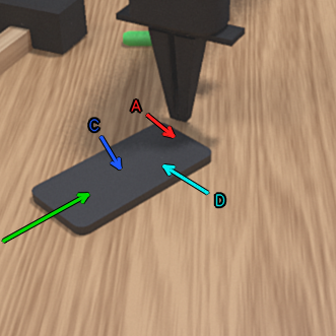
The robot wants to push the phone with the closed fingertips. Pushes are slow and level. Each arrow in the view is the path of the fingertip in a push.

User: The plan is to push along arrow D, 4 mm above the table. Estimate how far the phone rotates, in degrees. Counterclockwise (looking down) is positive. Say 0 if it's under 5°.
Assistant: 17
